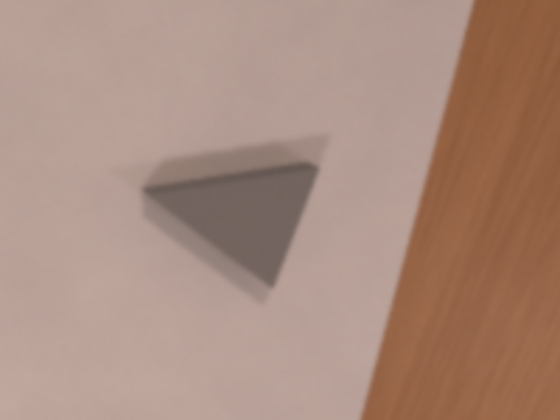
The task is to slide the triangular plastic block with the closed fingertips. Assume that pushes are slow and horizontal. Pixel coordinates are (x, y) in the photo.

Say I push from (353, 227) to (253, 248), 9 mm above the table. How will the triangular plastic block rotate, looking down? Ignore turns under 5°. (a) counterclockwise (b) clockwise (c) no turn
b

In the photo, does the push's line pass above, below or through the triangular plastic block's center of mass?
Below it

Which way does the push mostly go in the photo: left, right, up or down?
left
